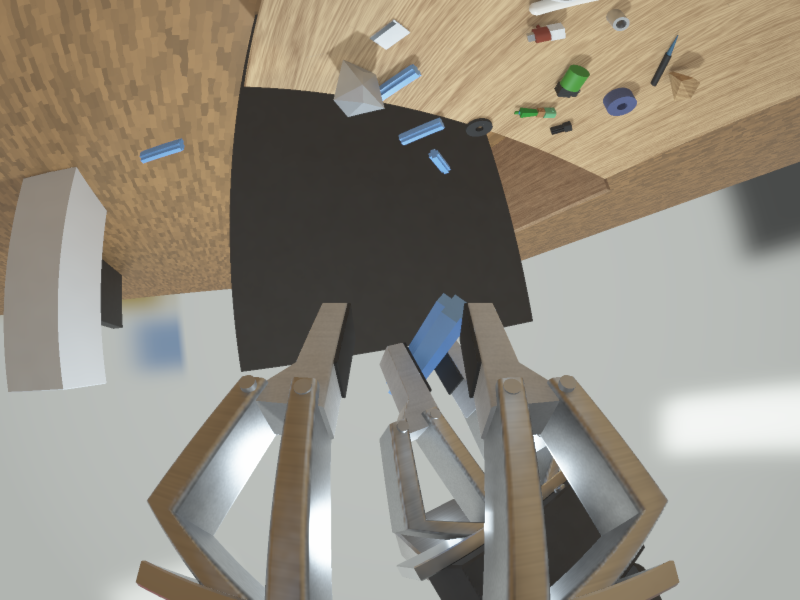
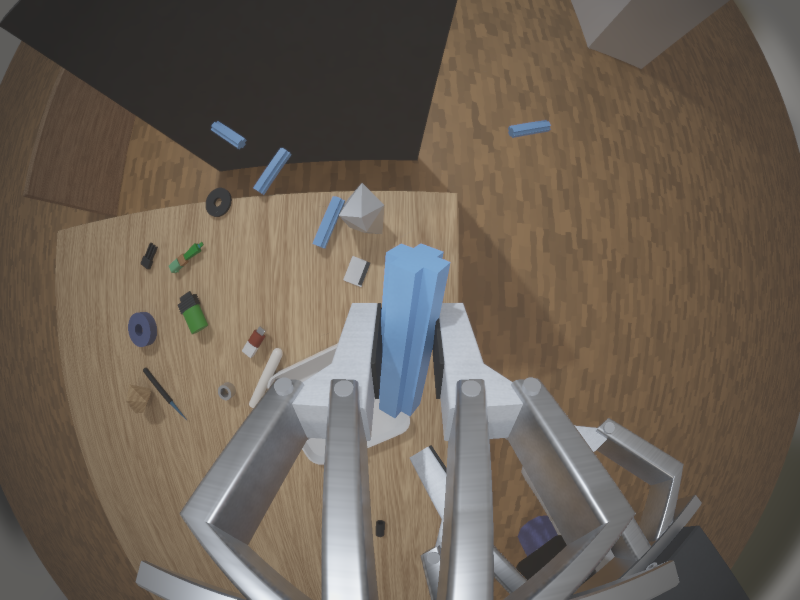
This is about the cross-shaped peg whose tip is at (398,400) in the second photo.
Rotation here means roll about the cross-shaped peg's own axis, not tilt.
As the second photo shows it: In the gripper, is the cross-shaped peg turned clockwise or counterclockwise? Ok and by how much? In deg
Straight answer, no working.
32° clockwise

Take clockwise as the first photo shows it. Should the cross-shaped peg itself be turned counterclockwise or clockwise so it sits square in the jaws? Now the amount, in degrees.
32° clockwise

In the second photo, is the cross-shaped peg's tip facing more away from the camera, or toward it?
Away
